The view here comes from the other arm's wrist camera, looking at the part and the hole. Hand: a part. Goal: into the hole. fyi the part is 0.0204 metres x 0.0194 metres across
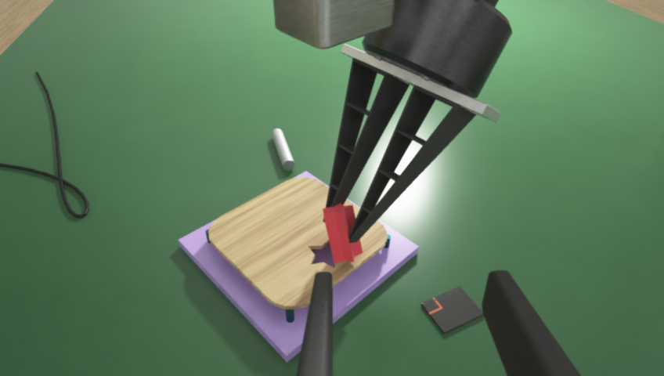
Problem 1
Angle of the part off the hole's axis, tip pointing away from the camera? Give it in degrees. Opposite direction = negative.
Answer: -21.5

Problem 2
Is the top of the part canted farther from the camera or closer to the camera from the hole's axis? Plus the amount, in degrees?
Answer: farther, 21.5°

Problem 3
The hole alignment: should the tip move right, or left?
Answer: left

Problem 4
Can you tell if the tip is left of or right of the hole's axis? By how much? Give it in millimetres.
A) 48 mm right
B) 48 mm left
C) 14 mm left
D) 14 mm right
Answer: D

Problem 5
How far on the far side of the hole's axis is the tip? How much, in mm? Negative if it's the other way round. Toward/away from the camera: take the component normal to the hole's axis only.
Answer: -5

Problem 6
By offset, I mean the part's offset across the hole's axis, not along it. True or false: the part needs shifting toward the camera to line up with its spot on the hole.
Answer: False

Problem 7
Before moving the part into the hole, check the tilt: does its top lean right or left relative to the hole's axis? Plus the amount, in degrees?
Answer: left, 14.1°

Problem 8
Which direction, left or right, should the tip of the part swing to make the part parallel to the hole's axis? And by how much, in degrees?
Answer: left, 14.1°

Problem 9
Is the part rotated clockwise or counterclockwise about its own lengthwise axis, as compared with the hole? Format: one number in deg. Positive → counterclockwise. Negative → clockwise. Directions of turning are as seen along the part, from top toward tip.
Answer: -2.3

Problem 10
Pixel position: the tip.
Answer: [346, 256]

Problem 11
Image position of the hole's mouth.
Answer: [325, 253]

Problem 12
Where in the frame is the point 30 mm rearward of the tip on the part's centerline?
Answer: [337, 214]

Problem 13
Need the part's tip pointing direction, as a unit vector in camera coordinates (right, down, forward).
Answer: [0.21, 0.93, 0.29]

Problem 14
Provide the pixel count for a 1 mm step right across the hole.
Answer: 1.5

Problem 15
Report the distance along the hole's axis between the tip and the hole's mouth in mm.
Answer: 4 mm

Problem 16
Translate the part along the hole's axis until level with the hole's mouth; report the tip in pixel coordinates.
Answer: [346, 260]

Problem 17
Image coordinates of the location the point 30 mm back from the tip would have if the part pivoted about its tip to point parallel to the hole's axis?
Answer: [349, 222]
